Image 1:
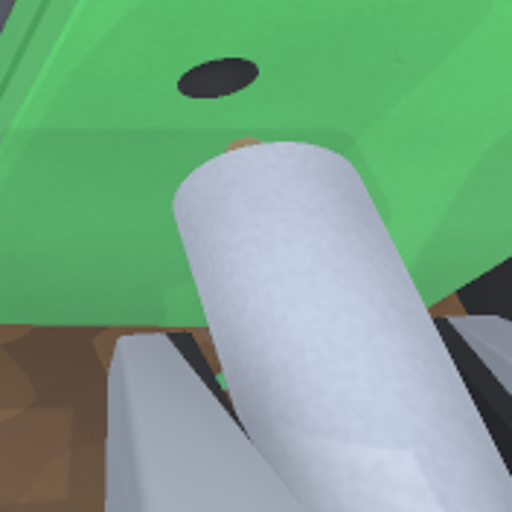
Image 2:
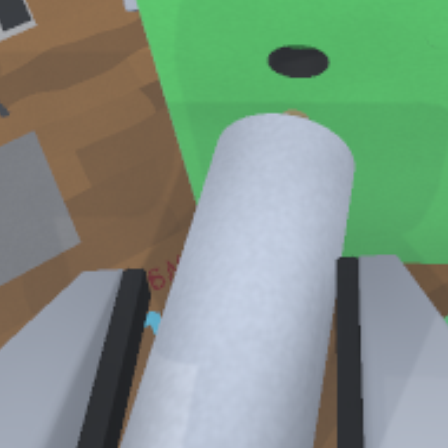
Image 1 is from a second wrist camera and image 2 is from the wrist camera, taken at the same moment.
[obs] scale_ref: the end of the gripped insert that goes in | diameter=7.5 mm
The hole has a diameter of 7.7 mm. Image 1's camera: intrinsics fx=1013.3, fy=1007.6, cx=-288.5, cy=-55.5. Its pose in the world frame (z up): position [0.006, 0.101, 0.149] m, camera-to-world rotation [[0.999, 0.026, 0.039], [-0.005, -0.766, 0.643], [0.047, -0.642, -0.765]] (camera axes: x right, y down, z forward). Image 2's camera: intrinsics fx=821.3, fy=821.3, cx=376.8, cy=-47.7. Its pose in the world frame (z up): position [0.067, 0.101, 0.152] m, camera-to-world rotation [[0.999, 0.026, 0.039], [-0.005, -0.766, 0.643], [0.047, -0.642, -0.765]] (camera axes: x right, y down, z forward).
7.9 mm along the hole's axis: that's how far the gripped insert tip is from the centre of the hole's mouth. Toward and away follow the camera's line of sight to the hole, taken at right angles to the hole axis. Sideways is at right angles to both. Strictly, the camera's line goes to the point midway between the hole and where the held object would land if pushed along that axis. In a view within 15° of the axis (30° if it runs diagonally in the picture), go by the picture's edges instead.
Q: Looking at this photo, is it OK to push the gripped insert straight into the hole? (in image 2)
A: No. Tilt the gripped insert's rear end 7° right and 11° away from the camera, pivoting on its tip. Then guide it straight in.
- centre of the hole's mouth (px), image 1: [217, 78]
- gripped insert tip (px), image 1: [244, 149]
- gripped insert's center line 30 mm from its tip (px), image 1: [373, 469]
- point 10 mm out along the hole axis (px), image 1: [252, 169]
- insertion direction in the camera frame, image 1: [-0.01, -0.77, 0.64]
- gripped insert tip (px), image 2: [295, 119]
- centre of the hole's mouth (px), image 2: [298, 62]
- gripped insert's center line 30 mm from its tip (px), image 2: [234, 380]
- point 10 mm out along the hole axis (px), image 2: [293, 135]
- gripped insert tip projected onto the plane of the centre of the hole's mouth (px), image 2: [298, 62]
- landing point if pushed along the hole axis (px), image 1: [217, 79]
